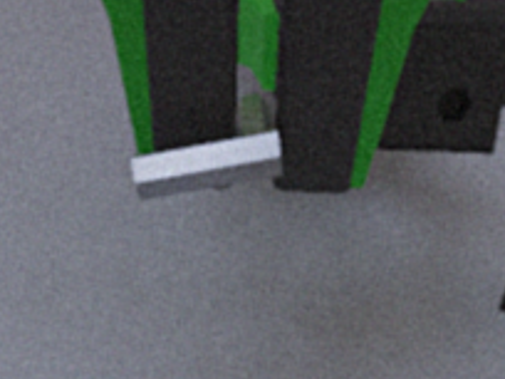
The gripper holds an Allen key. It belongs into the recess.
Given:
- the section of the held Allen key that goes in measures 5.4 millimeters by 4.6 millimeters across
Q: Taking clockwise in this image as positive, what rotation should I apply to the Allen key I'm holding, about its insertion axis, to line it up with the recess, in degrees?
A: +11.8°
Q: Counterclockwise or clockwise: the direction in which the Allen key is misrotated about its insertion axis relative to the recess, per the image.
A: counterclockwise
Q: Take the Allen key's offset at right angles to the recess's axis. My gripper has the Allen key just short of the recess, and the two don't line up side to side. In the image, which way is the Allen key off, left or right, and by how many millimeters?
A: Left, 31.8 mm
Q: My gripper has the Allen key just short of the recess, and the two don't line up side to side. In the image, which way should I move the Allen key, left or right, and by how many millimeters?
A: Right, 31.8 mm
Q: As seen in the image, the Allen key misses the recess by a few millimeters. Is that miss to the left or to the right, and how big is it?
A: To the left, 31.8 mm
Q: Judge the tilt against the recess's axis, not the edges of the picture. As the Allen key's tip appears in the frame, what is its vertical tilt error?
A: Tip tilted down
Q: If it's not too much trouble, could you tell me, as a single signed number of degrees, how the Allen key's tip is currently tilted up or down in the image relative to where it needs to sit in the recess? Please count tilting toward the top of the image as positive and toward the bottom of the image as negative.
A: -3.3°
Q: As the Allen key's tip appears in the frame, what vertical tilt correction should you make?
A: Tip tilted up
